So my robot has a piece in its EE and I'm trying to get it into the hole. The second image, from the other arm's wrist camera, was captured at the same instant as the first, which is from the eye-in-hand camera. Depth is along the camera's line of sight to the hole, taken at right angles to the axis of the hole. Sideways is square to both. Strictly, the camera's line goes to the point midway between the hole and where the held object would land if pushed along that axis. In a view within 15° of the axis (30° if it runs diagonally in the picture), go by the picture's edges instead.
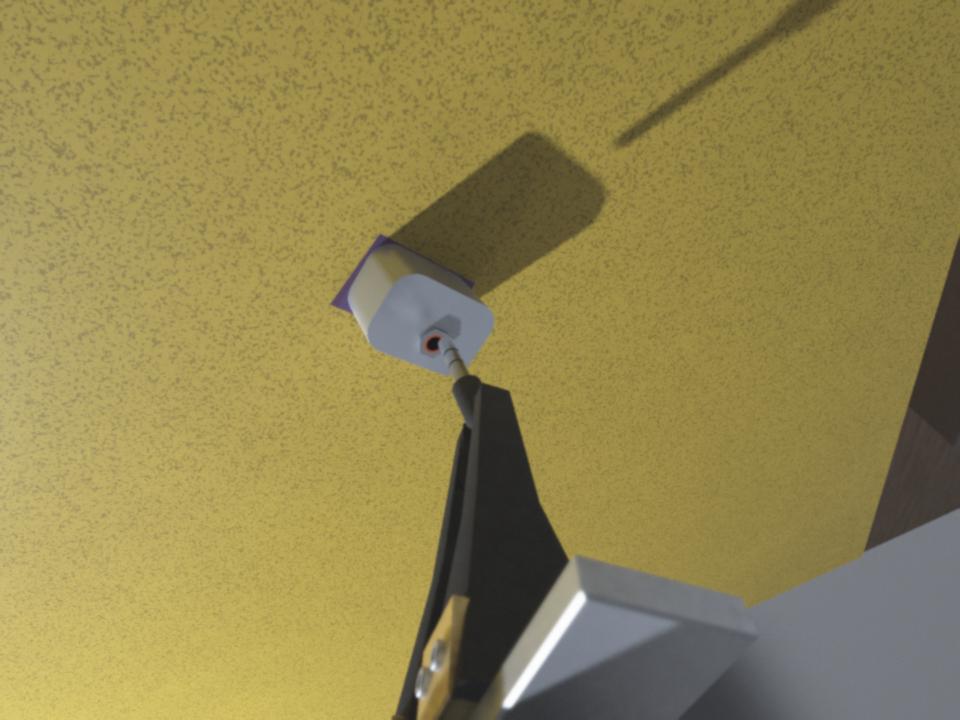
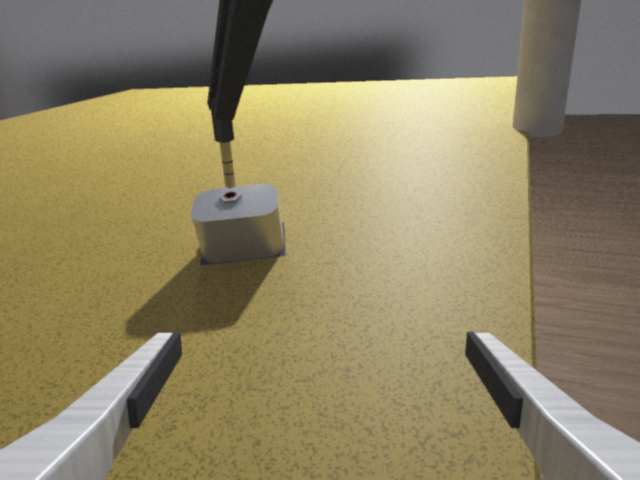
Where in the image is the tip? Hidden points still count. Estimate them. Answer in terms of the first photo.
[445, 342]
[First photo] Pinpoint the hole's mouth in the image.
[434, 343]
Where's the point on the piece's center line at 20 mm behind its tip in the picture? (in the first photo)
[459, 371]
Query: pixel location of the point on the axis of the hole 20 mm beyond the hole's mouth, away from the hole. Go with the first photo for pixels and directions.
[452, 368]
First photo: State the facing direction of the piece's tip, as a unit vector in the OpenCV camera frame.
[-0.29, -0.57, 0.77]
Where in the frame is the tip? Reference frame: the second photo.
[230, 186]
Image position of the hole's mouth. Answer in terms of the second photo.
[230, 195]
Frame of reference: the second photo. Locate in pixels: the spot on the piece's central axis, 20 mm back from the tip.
[226, 155]
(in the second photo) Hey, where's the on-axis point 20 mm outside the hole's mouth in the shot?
[224, 167]
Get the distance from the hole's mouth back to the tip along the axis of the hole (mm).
9
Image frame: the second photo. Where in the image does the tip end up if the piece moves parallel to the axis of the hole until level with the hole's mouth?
[233, 199]
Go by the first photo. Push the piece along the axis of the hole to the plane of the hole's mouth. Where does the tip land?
[437, 331]
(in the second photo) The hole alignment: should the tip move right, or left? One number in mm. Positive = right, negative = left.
-1
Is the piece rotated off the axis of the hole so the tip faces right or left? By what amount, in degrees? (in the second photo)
4° left
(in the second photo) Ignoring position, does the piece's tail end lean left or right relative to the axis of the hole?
Right
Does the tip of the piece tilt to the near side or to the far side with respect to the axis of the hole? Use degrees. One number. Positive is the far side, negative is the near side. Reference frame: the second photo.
-5
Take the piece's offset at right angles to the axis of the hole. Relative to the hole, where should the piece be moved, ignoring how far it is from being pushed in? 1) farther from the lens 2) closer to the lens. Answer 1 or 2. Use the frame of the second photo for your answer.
1
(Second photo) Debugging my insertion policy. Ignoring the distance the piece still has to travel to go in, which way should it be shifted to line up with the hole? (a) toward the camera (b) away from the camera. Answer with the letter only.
b
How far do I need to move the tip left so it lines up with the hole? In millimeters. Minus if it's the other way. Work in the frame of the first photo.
4
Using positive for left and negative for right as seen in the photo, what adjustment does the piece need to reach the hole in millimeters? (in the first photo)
+4 mm
